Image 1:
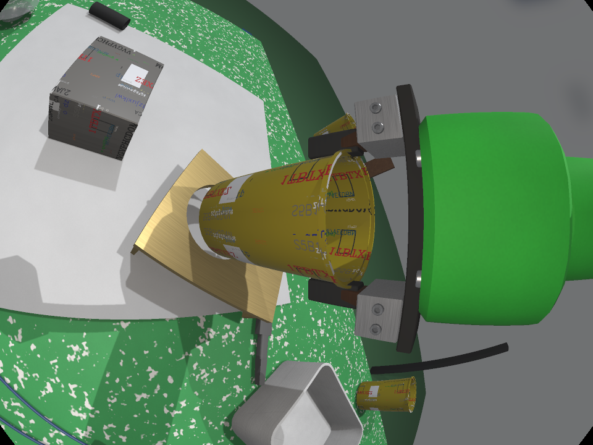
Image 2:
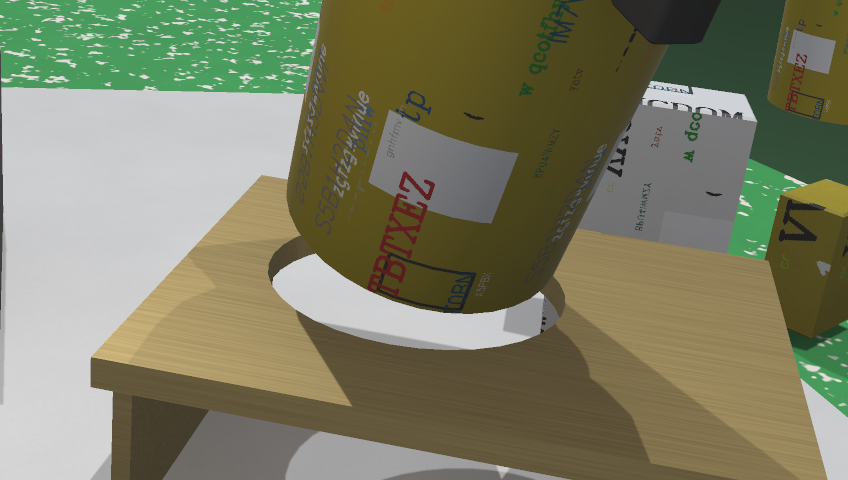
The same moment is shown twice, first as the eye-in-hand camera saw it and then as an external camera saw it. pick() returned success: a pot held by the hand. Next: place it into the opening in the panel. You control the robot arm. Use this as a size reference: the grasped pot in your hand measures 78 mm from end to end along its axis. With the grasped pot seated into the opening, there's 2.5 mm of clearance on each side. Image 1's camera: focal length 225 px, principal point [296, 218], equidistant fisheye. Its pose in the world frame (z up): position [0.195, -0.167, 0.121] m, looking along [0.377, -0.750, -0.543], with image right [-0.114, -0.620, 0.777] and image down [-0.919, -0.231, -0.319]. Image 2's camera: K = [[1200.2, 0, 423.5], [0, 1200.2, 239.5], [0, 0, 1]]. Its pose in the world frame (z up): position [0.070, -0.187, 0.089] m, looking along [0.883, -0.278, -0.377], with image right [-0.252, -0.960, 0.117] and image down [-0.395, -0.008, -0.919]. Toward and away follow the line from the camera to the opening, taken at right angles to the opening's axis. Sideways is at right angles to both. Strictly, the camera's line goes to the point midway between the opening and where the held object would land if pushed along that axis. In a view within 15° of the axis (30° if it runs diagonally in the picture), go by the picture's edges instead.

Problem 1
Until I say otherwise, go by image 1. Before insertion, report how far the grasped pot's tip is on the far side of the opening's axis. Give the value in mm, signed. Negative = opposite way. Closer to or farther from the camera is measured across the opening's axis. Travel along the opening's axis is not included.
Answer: -3.3
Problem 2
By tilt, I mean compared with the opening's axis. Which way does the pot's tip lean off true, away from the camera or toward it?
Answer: Away
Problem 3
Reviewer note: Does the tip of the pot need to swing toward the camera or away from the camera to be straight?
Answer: The tip needs to swing 8° toward the camera.
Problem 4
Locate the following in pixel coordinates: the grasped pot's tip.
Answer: [232, 218]
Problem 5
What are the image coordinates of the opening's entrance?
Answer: [221, 220]
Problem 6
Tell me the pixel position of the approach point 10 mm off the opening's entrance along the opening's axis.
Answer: [230, 215]
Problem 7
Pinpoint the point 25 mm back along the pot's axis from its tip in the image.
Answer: [260, 218]
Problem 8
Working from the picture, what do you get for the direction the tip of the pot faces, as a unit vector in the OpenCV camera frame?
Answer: [-0.82, 0.00, 0.58]
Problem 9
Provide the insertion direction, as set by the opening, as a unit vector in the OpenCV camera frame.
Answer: [-0.78, 0.32, 0.54]
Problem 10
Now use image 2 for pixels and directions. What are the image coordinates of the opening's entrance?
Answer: [417, 279]
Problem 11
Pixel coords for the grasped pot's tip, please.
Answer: [425, 214]
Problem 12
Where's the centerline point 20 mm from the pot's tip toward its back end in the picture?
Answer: [458, 118]
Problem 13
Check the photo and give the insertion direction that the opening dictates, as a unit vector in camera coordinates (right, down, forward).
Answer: [-0.12, 0.92, 0.38]
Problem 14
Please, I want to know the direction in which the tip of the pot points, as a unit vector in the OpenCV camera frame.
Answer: [-0.26, 0.75, 0.61]
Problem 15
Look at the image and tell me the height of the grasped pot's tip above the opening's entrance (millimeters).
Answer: 13.8
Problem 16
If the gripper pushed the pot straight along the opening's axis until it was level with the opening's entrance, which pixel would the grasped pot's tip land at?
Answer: [416, 288]
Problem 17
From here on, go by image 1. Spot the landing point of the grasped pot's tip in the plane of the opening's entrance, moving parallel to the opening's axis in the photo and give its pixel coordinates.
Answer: [219, 225]
